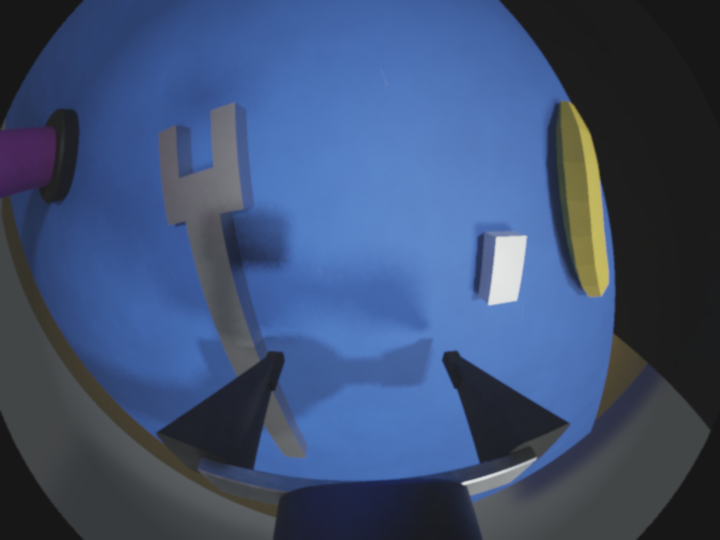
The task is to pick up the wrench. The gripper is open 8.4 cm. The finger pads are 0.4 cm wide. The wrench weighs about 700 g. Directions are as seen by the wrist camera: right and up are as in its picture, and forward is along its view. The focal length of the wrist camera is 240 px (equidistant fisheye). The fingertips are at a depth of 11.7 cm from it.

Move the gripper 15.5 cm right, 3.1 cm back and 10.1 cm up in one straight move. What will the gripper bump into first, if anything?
The banana

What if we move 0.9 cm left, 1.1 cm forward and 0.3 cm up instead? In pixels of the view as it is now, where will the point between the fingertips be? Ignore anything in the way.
[349, 348]

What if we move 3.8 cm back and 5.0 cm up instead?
[367, 256]

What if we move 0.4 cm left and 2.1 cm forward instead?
[356, 346]
